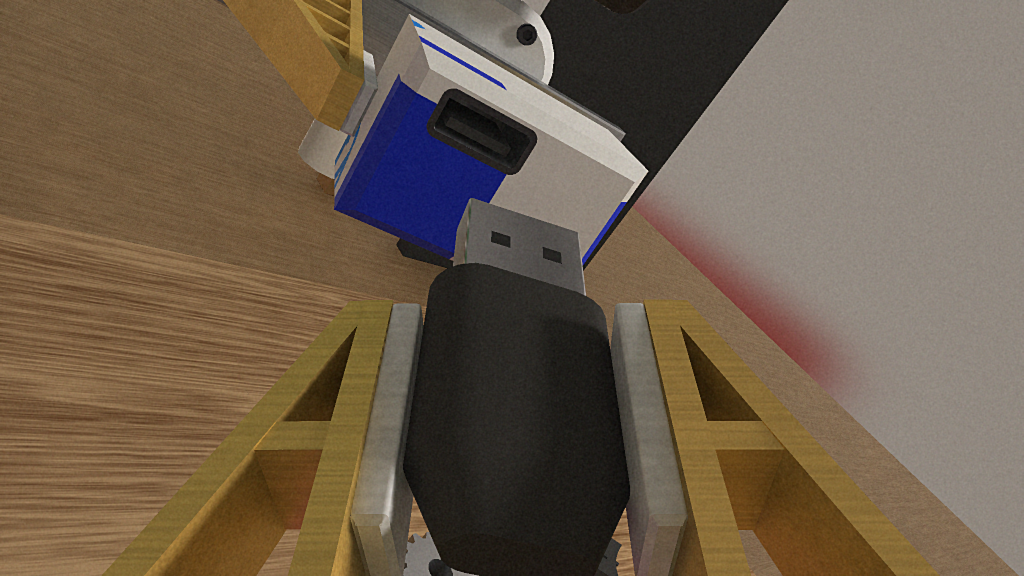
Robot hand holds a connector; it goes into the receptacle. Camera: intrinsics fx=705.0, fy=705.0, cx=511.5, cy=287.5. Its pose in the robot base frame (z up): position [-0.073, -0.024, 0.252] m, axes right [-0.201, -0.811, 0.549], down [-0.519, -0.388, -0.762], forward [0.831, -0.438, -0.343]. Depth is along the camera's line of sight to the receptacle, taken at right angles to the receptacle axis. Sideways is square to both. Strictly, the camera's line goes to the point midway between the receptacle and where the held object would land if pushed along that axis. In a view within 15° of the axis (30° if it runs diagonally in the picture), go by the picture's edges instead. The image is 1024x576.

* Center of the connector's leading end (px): (518, 230)
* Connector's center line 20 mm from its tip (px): (518, 372)
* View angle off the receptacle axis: 21°
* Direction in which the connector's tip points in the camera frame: [0.01, -0.64, 0.77]
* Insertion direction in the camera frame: [-0.20, -0.51, 0.83]
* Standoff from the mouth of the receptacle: 26.3 mm
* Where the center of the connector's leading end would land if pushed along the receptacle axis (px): (476, 143)
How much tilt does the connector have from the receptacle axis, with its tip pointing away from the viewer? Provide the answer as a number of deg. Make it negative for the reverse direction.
-3
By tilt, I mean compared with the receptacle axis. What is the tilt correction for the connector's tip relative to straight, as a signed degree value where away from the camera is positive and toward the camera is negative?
+3°
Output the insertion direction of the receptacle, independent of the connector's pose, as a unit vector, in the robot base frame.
[1.00, 0.00, -0.01]
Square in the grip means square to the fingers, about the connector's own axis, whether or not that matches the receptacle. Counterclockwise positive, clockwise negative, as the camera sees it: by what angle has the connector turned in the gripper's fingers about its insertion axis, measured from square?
-21°
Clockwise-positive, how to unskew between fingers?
-21°
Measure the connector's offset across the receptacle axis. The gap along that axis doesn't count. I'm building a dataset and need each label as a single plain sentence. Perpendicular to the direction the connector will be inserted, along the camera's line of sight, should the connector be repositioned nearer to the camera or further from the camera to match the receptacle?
It should be repositioned nearer to the camera.
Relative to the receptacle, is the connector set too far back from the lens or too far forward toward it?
Too far back from the lens, 0.9 mm.
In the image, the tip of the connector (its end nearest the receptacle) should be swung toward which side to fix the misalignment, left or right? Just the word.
left
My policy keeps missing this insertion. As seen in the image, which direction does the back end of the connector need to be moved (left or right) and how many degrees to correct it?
Right, 14 degrees
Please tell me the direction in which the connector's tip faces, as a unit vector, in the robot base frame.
[0.97, -0.09, 0.23]
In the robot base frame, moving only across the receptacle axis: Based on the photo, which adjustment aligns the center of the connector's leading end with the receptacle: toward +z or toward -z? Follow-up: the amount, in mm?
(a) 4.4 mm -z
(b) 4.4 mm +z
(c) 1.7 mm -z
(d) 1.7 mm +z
d
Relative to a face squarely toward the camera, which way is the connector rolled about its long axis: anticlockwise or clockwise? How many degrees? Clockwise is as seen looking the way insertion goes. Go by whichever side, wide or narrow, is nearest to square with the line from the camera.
21° clockwise
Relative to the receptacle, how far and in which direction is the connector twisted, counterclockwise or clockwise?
It's twisted 12° counterclockwise.
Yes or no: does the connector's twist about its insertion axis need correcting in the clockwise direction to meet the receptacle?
Yes
